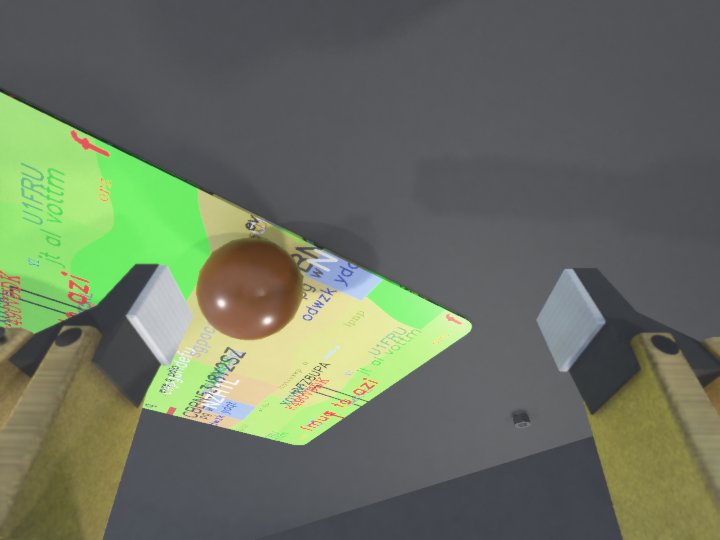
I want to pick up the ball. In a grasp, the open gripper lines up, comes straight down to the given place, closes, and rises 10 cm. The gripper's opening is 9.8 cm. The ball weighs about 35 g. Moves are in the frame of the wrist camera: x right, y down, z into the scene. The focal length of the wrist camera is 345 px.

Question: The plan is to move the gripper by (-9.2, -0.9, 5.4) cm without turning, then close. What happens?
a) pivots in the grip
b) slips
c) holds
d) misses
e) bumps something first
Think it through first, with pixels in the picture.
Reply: Open fingertips: (32, 261) and (261, 264)
Their height above the table: 3.0 cm
Way in: a finger hits the ball at (260, 300).
Answer: e

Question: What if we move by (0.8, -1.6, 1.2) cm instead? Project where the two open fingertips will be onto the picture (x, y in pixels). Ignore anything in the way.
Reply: (228, 235) and (553, 238)

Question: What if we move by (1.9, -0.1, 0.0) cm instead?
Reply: (252, 287) and (620, 291)

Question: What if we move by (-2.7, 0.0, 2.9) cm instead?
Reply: (147, 286) and (426, 289)

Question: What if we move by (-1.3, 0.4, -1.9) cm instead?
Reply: (74, 316) and (536, 322)
